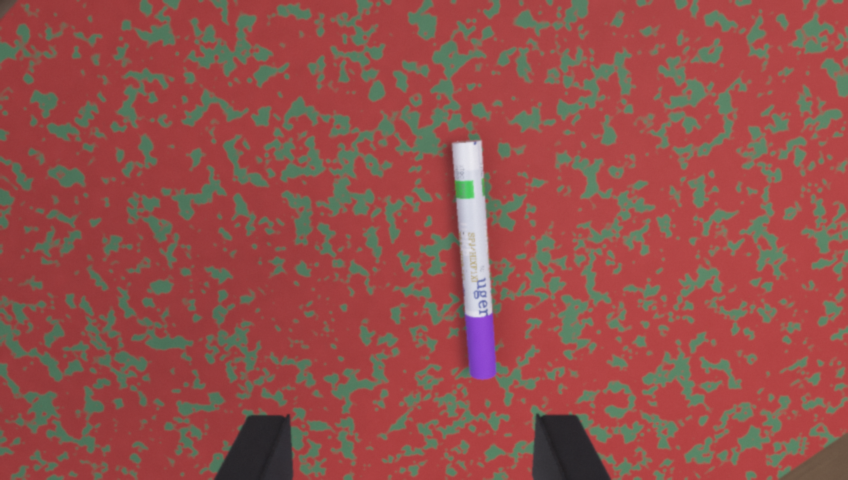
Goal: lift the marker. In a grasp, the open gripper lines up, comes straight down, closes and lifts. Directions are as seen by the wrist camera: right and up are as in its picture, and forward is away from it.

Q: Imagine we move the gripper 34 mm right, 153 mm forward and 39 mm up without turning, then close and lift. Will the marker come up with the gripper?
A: No
